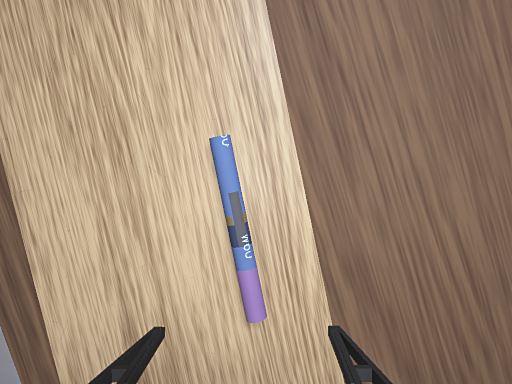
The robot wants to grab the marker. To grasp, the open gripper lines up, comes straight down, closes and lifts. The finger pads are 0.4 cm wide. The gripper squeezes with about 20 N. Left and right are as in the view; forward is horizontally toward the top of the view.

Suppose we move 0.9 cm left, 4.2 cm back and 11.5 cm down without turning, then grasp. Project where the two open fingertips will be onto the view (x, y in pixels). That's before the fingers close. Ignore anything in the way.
[199, 311] and [287, 310]

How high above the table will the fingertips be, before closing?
0.8 cm

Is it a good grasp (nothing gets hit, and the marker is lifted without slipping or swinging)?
Yes
